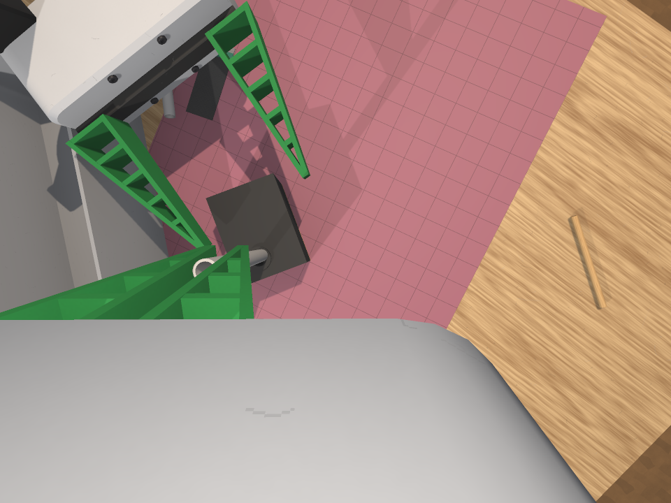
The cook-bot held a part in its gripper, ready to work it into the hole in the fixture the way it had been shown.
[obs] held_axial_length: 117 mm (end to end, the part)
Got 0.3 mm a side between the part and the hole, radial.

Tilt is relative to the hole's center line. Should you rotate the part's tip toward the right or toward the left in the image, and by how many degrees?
Toward the right, 3°
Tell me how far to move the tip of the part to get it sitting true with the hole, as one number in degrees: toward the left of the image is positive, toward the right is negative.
-3°
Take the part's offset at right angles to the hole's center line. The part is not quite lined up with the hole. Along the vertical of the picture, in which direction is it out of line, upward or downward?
Upward
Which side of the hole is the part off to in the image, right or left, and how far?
Right, 2 mm
